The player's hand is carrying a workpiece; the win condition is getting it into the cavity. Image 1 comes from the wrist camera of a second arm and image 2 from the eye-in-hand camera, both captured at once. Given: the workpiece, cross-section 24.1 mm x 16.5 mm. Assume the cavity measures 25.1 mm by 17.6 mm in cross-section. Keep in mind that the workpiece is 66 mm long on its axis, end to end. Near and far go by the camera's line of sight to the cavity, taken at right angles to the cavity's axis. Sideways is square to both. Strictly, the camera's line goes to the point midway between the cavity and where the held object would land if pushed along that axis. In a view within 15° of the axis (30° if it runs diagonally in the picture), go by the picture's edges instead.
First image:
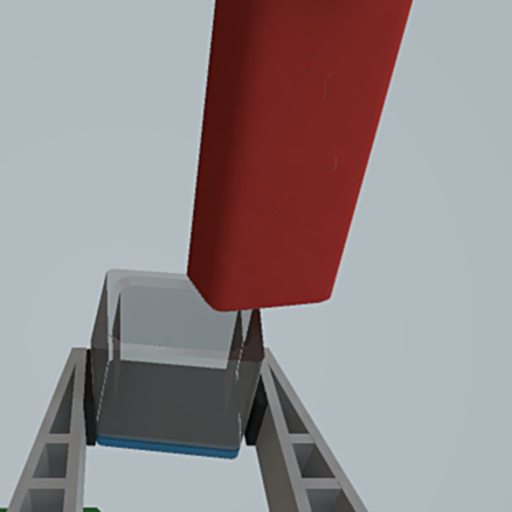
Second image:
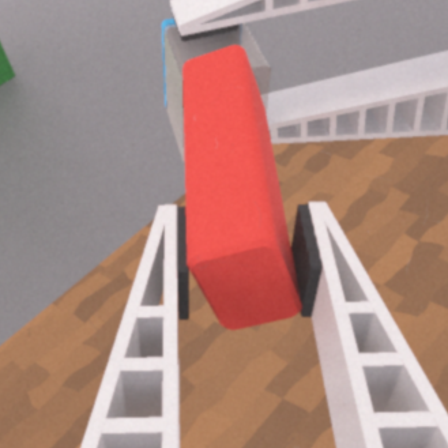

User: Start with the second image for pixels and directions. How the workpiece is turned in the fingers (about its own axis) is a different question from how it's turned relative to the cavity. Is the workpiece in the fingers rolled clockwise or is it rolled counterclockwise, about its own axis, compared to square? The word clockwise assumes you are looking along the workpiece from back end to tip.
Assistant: Counterclockwise
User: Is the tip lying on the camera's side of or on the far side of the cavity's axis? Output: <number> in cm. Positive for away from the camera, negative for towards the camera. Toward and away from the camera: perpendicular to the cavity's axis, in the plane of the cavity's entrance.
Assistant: -1.4
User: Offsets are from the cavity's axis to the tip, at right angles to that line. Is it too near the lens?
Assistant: Yes
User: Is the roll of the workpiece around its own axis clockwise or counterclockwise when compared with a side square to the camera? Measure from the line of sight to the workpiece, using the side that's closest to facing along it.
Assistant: Counterclockwise
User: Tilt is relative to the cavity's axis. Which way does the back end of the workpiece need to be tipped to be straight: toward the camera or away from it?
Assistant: The back end needs to be tipped away from the camera.
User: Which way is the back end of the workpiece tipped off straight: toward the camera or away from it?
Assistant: The back end is tipped toward the camera.
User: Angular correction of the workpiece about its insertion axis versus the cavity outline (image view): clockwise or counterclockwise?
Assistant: clockwise
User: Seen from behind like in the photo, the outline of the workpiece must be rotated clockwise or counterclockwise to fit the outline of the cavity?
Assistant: clockwise
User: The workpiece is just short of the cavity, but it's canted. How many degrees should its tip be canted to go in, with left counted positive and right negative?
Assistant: +10°
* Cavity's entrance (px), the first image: (178, 311)
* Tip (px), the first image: (255, 288)
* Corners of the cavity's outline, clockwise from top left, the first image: (121, 279), (241, 288), (245, 347), (109, 336)
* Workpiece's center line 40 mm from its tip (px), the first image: (299, 52)
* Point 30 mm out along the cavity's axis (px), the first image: (192, 169)
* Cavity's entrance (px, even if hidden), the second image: (225, 119)
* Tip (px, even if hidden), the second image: (225, 88)
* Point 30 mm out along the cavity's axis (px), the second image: (255, 189)
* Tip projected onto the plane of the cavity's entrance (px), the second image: (219, 77)
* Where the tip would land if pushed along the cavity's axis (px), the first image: (250, 310)
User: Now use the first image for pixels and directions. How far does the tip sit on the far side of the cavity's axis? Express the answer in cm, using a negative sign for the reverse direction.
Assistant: 0.3
